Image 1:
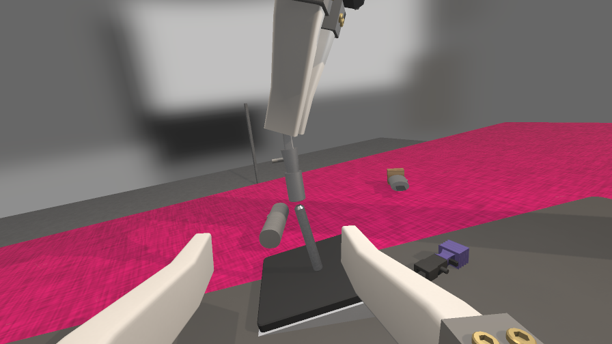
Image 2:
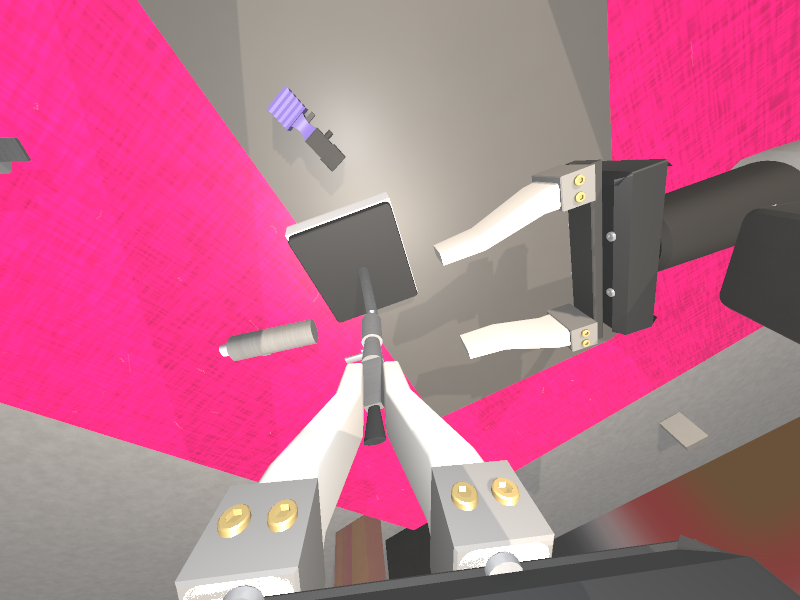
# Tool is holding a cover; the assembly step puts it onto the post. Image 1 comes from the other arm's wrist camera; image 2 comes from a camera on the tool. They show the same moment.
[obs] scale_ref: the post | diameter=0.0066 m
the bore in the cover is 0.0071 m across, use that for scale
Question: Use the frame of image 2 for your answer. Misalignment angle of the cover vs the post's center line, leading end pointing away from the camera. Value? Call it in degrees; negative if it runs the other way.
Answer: 6.8
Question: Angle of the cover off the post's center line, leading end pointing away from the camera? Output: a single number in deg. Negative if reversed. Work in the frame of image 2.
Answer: 6.8
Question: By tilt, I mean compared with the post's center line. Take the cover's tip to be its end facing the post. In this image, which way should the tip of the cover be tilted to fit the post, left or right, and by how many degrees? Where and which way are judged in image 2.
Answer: Left, 5.9 degrees
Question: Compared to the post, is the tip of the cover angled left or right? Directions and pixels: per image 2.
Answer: Right.
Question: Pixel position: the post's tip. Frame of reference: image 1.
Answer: (298, 205)
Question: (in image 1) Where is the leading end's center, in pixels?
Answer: (297, 199)
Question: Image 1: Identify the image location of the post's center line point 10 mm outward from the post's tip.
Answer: (294, 191)
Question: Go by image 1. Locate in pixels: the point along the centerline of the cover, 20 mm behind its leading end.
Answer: (292, 169)
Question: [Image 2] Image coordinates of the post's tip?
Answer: (372, 315)
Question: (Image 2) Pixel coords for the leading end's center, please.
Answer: (371, 320)
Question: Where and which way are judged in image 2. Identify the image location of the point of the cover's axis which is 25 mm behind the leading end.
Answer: (372, 350)
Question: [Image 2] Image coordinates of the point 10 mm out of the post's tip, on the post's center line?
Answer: (375, 327)
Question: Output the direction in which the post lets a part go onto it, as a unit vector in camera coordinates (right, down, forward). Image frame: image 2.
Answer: [-0.22, -0.63, 0.75]
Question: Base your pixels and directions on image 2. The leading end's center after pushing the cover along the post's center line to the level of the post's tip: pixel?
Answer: (370, 315)
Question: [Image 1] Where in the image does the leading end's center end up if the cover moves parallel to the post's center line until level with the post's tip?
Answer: (298, 204)
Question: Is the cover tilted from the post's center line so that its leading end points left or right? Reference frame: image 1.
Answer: Left
